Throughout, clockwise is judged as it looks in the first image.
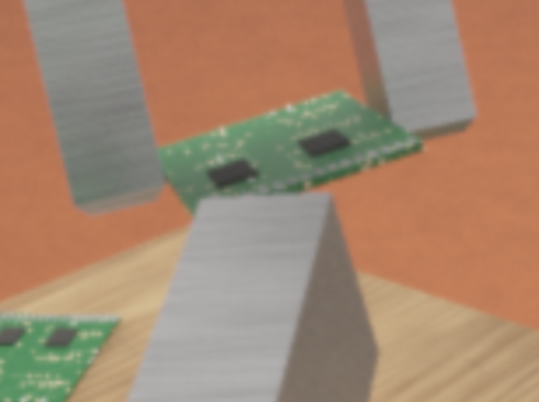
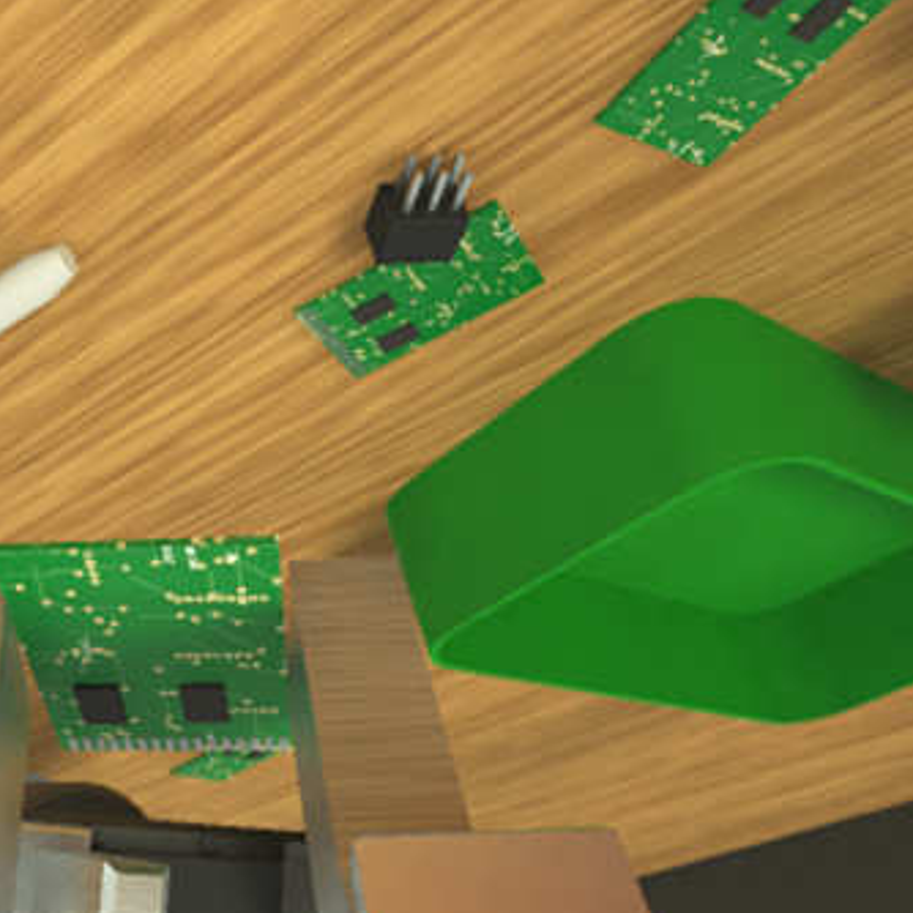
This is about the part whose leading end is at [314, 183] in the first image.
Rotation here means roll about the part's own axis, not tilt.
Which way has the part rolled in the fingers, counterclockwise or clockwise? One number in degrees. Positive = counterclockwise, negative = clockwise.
5

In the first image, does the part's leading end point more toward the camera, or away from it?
toward
